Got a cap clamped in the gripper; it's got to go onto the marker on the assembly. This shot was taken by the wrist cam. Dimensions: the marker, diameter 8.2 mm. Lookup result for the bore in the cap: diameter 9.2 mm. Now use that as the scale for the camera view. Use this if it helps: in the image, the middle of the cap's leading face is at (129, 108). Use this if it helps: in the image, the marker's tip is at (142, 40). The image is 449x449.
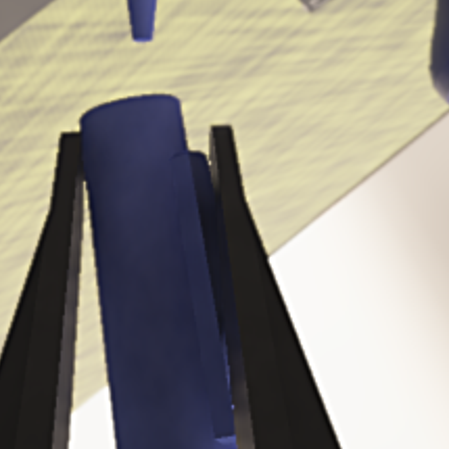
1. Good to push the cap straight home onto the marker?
Not yet. Tilt the cap's back end 8° to the left and 5° away from the viewer, pivoting on its leading end. Shift the cap 1.7 mm to the right. Then guide it straight on.
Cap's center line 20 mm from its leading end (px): (158, 315)
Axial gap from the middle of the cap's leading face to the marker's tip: 7.4 mm
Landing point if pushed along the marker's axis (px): (128, 40)
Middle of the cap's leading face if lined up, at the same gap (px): (144, 107)
